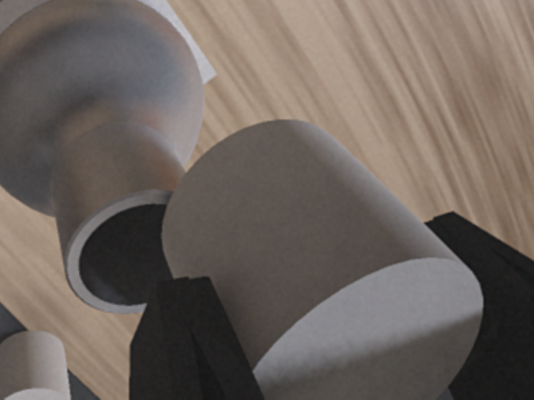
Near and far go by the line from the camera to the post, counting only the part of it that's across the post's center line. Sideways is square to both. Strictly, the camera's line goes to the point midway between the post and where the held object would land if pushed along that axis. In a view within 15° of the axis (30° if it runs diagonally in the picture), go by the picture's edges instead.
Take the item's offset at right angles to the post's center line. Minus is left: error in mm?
15 mm
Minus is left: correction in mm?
-15 mm
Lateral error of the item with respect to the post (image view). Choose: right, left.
Right
